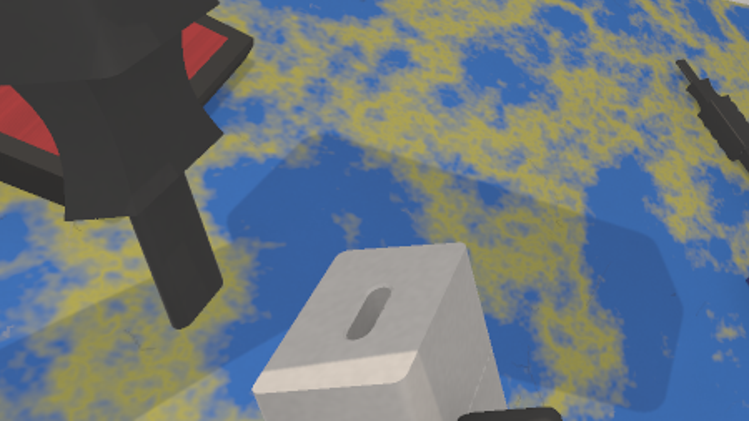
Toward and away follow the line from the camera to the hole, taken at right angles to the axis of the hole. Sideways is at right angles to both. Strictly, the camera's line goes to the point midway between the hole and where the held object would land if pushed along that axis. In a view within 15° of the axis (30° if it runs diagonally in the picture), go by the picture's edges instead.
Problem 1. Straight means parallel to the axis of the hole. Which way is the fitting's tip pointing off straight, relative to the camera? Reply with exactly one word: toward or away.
toward

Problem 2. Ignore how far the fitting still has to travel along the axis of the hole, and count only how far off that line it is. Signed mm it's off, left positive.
9.7 mm

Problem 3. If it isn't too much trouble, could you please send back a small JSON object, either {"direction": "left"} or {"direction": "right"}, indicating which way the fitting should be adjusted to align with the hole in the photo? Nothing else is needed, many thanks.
{"direction": "right"}

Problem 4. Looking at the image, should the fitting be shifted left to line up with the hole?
No

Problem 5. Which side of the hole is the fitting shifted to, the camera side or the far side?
The camera side, 0.9 mm.

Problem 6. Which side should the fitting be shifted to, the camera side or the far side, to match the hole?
The far side, 0.9 mm.

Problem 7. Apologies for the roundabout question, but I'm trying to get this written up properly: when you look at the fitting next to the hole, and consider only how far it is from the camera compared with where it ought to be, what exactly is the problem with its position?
It's too close to the camera
